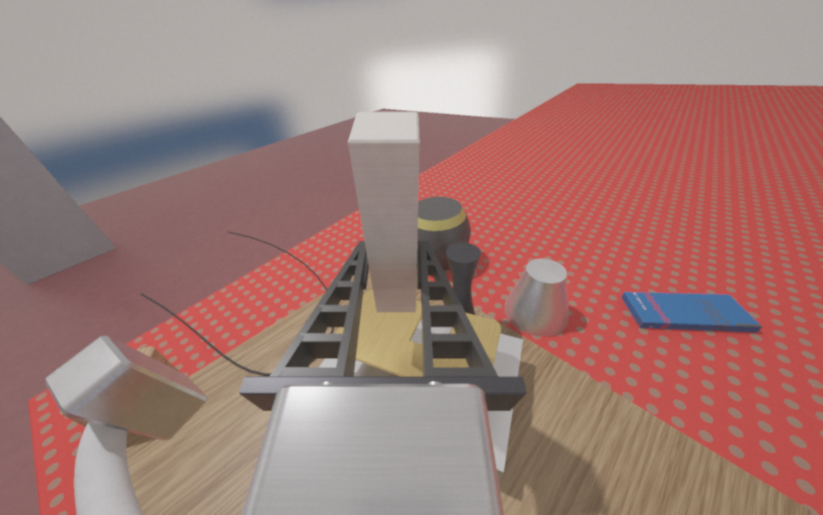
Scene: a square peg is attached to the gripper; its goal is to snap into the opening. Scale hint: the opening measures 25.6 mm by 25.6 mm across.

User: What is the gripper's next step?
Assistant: Swing the square peg's upper end 4° left and 10° to the far side, pivoting on its leading end. Roll it 23° clockwise, as seen from its upper end. Shift the square peg 22 mm right and 3 mm to the far side. Then slide it straight in.
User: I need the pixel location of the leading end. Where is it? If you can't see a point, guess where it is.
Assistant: (397, 296)
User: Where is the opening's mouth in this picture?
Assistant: (432, 331)
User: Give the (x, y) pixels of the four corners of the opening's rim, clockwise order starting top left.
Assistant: (422, 314), (453, 323), (442, 350), (410, 339)
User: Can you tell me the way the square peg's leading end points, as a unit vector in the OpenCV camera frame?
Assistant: [0.00, 0.67, 0.74]
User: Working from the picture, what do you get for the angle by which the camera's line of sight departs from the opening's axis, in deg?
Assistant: 38
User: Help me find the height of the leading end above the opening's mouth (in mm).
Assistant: 44
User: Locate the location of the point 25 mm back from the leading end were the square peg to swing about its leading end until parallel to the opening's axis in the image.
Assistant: (392, 267)
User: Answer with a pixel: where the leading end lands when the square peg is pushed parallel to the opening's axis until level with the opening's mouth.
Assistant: (403, 337)
